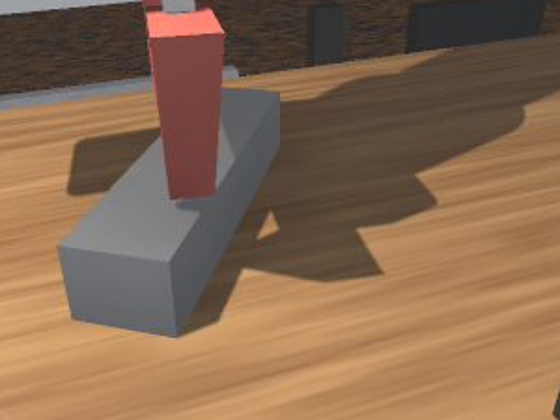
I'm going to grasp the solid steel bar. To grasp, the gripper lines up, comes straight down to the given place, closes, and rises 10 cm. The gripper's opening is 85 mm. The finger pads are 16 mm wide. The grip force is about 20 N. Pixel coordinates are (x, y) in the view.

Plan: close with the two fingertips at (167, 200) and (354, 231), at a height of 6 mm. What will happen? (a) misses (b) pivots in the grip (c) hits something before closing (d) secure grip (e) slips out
c
